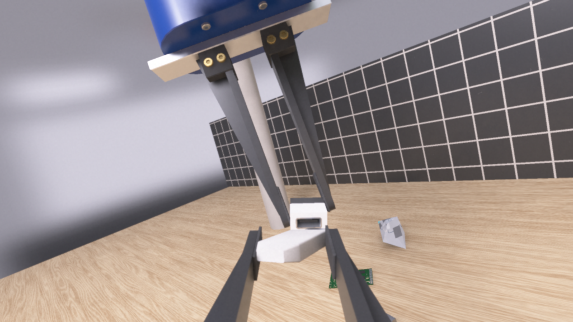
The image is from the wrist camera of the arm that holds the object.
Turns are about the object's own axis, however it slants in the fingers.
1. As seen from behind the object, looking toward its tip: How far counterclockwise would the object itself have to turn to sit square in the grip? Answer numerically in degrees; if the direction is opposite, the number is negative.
-3

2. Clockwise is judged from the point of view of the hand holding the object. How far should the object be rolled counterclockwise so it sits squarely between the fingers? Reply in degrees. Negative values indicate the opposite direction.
-3
